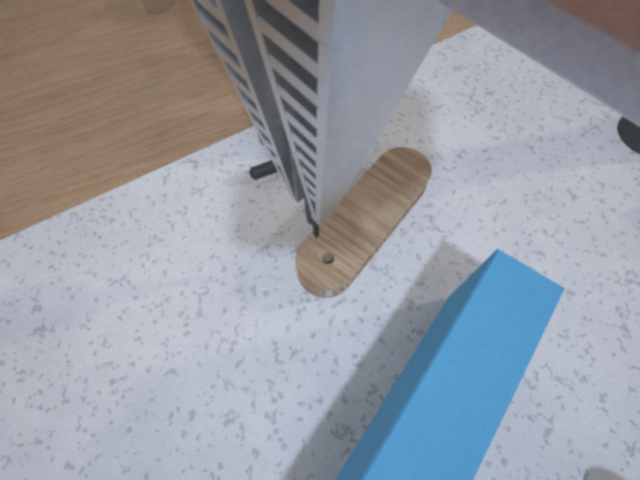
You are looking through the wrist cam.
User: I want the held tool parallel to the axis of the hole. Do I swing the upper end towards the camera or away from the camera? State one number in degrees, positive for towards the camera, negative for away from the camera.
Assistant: 3
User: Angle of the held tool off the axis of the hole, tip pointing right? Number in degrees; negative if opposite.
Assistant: 1
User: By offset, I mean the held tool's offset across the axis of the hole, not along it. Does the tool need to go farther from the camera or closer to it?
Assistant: Closer to the camera, by 6.1 mm.
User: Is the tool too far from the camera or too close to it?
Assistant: Too far from the camera, by 6.1 mm.
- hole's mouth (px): x=327, y=258
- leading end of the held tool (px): x=316, y=238
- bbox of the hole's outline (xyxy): [321, 252, 334, 263]
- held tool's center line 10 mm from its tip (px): x=315, y=225
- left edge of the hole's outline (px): x=321, y=258
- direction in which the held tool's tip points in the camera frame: [0.02, 0.48, 0.87]
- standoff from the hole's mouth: 6.1 mm
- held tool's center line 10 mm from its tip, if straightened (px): x=316, y=226
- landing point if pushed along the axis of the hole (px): x=316, y=244
